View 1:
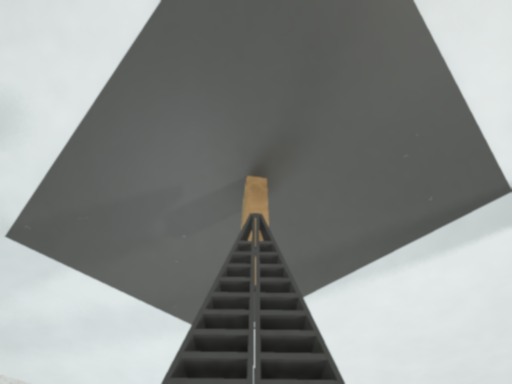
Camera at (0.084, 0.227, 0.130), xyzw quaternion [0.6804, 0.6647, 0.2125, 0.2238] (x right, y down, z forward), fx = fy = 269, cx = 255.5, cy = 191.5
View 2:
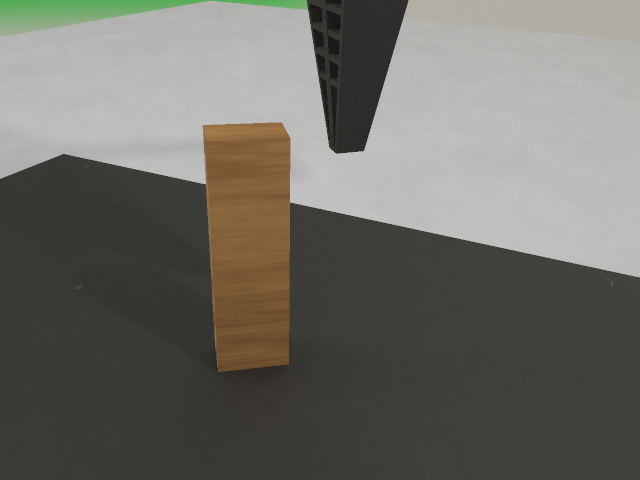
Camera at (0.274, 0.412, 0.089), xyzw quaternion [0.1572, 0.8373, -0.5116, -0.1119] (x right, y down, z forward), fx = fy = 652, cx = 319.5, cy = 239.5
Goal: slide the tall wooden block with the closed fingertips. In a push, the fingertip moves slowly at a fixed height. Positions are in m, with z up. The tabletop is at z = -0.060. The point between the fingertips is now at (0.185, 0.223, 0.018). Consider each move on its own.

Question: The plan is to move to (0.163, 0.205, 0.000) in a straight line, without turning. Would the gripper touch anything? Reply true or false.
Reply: false

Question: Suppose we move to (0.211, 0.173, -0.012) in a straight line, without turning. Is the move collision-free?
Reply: Yes.

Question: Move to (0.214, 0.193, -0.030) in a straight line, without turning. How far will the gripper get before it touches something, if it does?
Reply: About 0.026 m

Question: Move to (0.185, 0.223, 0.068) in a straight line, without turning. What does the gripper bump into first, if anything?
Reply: Nothing
